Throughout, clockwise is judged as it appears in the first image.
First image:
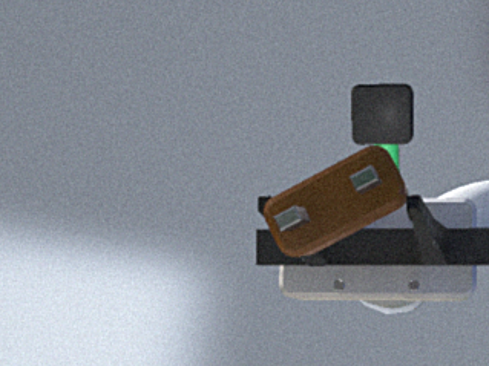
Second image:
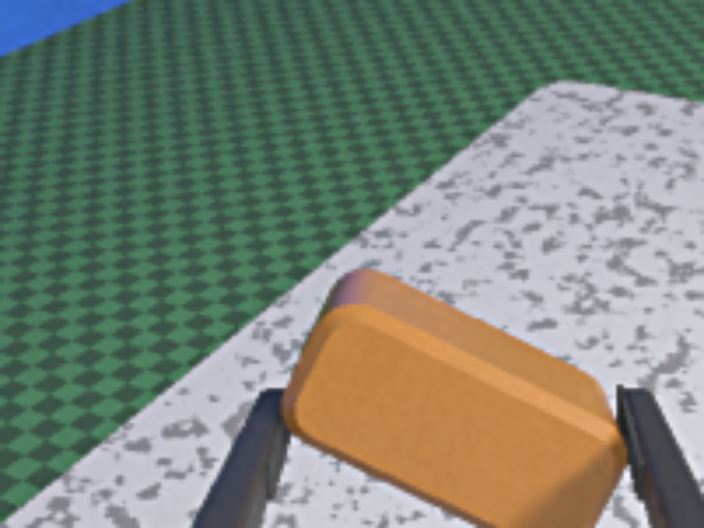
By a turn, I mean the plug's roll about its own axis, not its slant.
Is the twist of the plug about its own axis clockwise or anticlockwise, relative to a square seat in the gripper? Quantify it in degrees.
Anticlockwise, 27°
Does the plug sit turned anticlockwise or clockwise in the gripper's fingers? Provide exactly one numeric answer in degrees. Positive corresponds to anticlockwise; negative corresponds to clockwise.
27
